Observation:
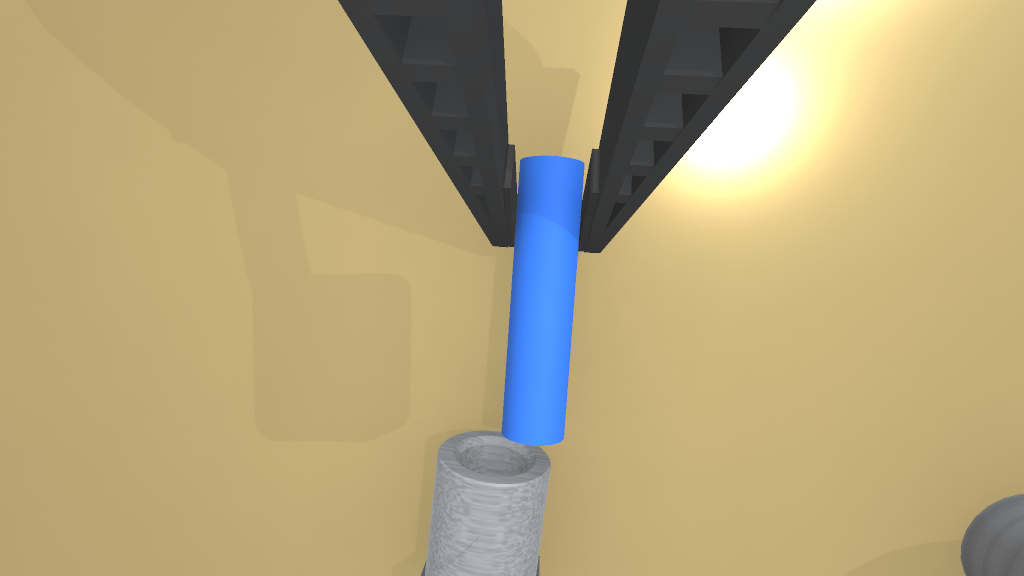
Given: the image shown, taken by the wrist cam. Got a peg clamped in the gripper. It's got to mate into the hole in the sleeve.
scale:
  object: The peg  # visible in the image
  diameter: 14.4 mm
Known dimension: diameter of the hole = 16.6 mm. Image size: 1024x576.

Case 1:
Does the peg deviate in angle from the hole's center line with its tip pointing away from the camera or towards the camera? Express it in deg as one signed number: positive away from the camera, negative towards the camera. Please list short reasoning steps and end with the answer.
If it were straight, the peg would be seen about 66° from end-on
It's seen about 70° from end-on
Its back end leans 70 - 66 = 4° away from the camera, so its tip points towards the camera
=> -4
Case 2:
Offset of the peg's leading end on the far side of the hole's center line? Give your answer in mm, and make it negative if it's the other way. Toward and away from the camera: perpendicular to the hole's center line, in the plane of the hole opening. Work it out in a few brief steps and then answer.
Tip at (532, 433), hole at (494, 454)
Gap along the axis ≈ 7.0 mm
Pushed straight in, it lands at (529, 462)
Its miss has a component of 3.2 px towards the camera
Scale that way ≈ 2.02 px/mm
Offset = 3.2 / 2.02 = 1.6 mm
=> -1.6
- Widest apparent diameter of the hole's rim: 70 px
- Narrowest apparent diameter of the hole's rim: 33 px
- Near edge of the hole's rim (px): (491, 471)
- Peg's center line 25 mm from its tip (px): (540, 325)
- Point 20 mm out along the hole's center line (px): (504, 372)
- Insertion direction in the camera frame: [-0.12, 0.98, 0.13]
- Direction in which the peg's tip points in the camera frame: [-0.07, 1.00, 0.06]
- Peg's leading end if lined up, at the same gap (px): (498, 426)
